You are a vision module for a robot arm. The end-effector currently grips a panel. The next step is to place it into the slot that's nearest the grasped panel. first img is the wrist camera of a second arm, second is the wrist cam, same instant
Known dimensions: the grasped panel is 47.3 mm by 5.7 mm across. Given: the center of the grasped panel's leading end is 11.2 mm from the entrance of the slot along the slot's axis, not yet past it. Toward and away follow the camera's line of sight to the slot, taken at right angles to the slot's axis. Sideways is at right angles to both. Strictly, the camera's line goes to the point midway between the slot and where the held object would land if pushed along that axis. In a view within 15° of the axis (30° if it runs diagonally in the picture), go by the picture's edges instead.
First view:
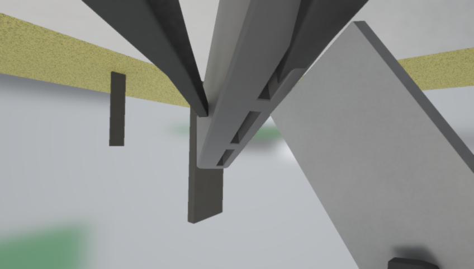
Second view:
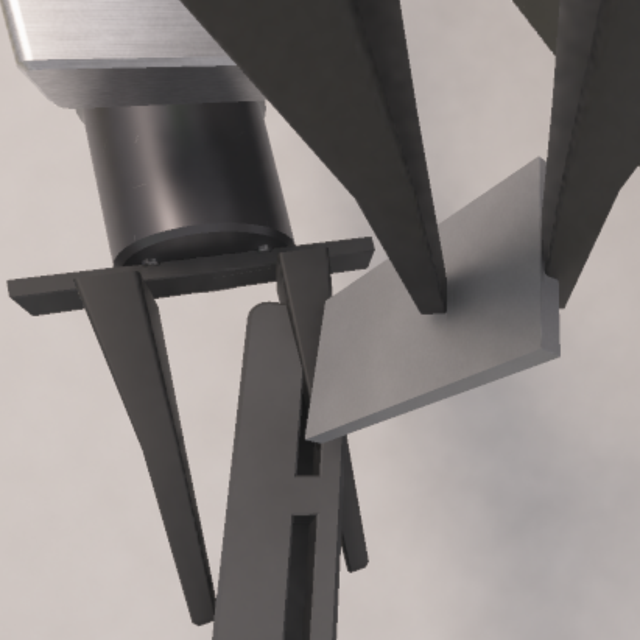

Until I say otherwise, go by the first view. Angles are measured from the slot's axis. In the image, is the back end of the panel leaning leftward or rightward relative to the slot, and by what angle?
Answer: Rightward, 19°
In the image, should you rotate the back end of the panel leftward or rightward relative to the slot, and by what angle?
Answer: Leftward, 19°
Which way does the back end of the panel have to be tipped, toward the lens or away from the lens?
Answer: Toward the lens
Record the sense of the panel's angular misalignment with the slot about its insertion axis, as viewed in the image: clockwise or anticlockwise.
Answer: clockwise
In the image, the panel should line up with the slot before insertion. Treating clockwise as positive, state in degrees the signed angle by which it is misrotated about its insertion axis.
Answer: +5°
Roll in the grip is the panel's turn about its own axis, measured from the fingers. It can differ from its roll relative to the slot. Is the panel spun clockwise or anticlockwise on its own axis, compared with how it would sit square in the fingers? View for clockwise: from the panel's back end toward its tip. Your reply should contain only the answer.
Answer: Clockwise
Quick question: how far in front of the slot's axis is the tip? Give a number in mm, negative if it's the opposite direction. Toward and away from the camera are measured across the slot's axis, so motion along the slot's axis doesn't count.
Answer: 4.9
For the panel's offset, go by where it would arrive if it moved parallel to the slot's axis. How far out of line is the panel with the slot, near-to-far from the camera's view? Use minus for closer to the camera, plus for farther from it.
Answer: -4.9 mm
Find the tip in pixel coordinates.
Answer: [305, 78]
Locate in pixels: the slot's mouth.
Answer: [286, 67]
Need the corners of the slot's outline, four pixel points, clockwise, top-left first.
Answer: [312, 11], [331, 16], [270, 100], [257, 99]
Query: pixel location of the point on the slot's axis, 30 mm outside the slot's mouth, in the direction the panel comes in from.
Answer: [299, 134]
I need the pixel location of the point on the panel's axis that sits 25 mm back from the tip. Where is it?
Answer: [344, 138]
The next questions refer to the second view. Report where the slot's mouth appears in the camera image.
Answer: [313, 401]
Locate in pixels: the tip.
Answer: [323, 369]
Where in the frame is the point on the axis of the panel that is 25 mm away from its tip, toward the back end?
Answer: [366, 347]
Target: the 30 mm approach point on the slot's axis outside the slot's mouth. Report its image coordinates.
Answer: [320, 373]
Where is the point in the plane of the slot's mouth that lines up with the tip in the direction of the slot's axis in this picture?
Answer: [320, 379]
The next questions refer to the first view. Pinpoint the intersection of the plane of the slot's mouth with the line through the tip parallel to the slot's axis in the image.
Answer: [299, 54]
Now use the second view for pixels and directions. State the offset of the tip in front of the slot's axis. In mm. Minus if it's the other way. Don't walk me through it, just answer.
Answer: -7.8
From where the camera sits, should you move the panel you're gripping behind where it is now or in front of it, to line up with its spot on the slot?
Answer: In front
